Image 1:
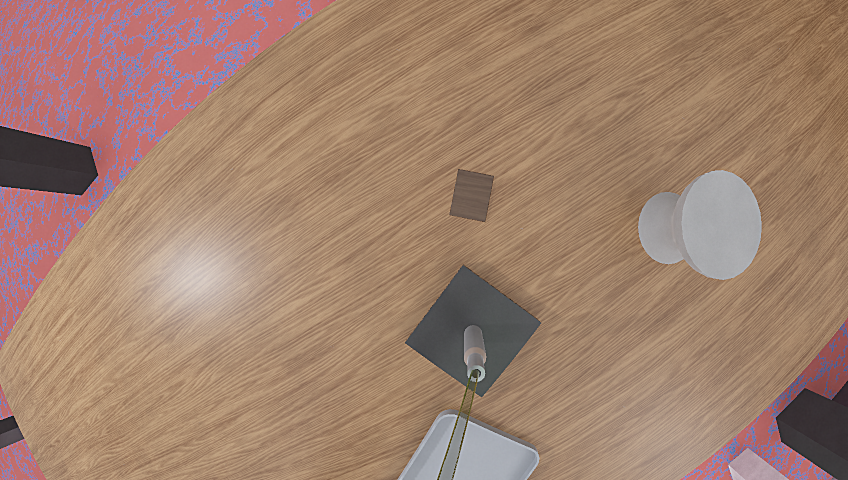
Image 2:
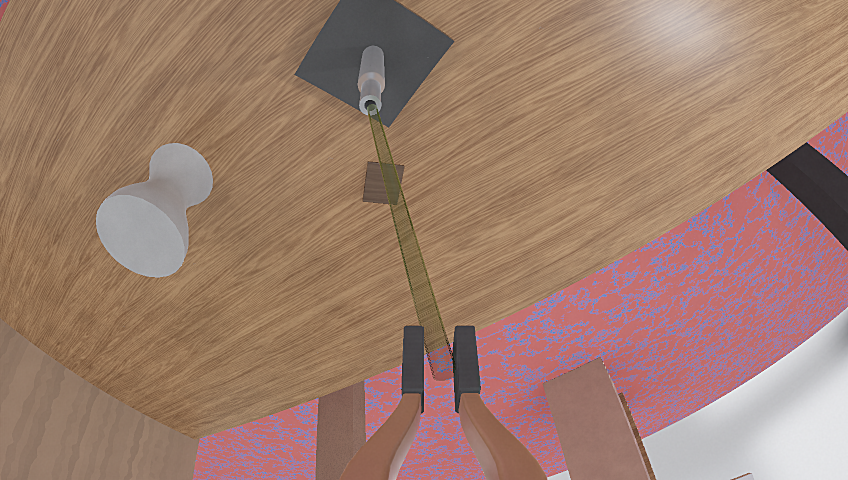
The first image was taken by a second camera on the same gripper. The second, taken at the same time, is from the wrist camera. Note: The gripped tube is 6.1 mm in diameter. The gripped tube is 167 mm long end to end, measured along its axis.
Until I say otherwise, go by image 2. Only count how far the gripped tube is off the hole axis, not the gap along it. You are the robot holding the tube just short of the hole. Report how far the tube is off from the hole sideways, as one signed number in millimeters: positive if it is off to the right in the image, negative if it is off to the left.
+1.2 mm

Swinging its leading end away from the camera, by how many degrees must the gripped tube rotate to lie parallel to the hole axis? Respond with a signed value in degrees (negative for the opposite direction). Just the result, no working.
-1

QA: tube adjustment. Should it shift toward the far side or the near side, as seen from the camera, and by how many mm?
Near side, 1.1 mm

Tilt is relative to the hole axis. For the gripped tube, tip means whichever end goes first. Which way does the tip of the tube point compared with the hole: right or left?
Left

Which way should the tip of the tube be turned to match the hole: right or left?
Right
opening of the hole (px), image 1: [476, 373]
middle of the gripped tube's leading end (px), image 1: [474, 373]
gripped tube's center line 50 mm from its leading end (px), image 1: [467, 400]
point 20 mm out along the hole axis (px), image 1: [477, 383]
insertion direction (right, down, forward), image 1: [0.10, 0.00, 0.99]
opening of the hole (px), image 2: [370, 105]
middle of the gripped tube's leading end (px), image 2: [372, 108]
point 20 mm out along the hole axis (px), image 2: [369, 118]
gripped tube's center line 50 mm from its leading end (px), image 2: [382, 147]
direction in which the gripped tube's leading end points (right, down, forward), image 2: [-0.20, -0.63, 0.75]
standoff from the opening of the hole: 0.0027 m
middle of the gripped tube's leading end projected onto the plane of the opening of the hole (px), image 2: [372, 107]
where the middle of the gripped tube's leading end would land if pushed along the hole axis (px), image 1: [474, 372]

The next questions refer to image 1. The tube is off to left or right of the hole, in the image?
Left

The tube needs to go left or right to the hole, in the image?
Right
